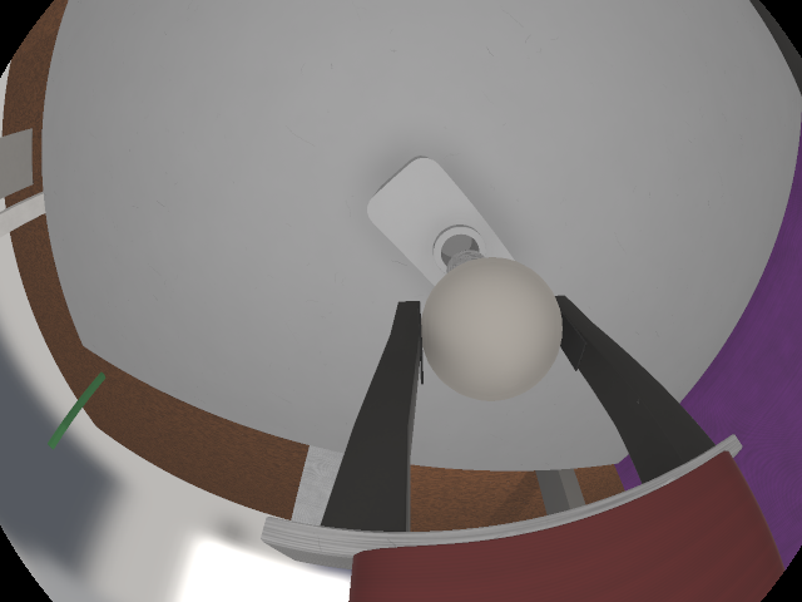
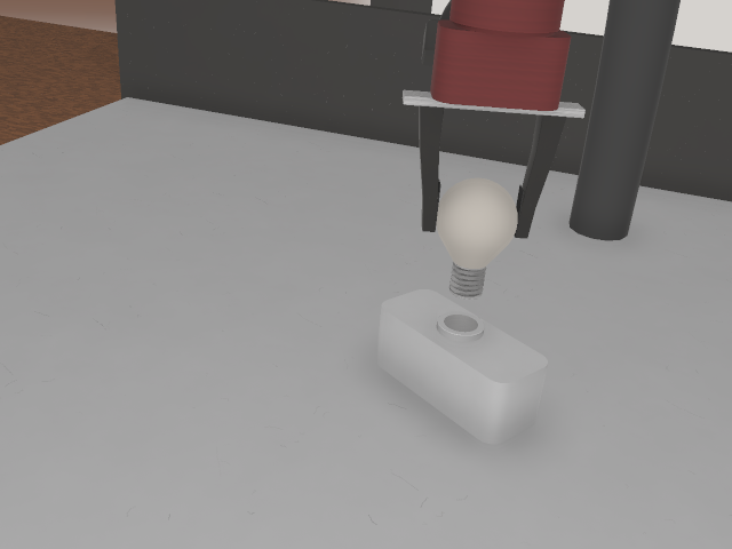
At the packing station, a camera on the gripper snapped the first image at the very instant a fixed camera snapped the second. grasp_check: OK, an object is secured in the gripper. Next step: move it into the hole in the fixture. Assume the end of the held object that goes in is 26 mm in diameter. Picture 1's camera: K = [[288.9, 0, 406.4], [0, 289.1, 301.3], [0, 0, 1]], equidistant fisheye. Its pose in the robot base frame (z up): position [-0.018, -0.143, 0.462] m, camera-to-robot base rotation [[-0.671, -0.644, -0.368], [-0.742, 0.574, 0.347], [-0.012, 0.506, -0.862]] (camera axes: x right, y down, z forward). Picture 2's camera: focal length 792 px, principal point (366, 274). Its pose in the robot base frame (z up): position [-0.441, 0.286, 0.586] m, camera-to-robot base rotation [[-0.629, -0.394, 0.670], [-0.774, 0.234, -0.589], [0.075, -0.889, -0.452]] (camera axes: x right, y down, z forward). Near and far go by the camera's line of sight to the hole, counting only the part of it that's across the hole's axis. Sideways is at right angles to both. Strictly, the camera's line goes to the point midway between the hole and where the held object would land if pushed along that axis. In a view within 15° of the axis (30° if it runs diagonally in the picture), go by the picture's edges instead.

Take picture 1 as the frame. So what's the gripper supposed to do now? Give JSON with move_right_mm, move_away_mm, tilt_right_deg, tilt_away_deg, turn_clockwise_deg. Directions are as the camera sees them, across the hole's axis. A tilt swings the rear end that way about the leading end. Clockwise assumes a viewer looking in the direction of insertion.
{"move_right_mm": 0.1, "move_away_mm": 0.1, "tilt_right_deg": 0, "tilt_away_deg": 0, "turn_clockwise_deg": 0}
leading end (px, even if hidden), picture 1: (467, 269)
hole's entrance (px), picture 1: (460, 252)
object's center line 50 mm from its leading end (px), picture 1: (486, 315)
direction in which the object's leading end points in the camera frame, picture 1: [0.01, -0.51, 0.86]
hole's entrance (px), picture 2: (460, 323)
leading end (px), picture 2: (465, 291)
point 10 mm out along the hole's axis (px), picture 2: (462, 311)
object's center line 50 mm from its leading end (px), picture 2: (474, 231)
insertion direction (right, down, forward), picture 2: [-0.07, 0.89, 0.45]
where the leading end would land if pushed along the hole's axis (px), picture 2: (460, 323)
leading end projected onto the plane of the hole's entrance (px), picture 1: (460, 252)
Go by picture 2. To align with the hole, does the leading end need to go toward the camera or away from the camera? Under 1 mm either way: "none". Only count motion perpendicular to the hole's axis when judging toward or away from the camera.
none
